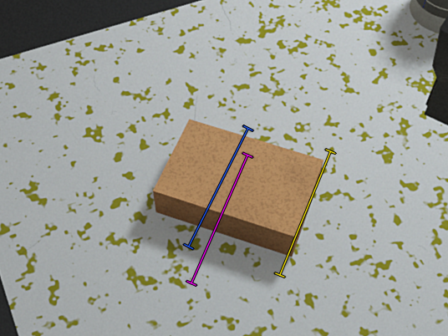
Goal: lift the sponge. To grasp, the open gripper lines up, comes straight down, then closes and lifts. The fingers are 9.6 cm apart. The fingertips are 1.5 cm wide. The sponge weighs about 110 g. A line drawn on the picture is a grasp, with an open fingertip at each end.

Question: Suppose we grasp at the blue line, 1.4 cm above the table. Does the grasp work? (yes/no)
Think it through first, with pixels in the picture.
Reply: Open fingertips: (188, 246) and (248, 128)
Way in: clear.
The fingers overlap it by 1.1 cm from their tips.
Width at the pads: 5.9 cm
Once gripped, the pads press on it head-on.
Weight: about 110 g
Center of mass: (239, 186), 1.2 cm horizontally from the middle of where it's gripped
The pads can hold that.
Answer: yes
